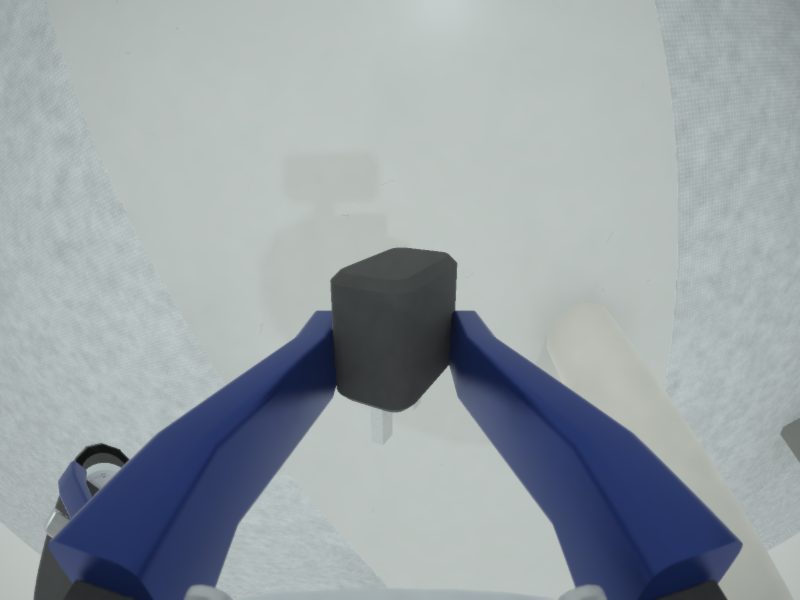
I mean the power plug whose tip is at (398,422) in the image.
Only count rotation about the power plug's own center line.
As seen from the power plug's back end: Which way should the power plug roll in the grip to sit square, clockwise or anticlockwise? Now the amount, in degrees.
27.8° anticlockwise
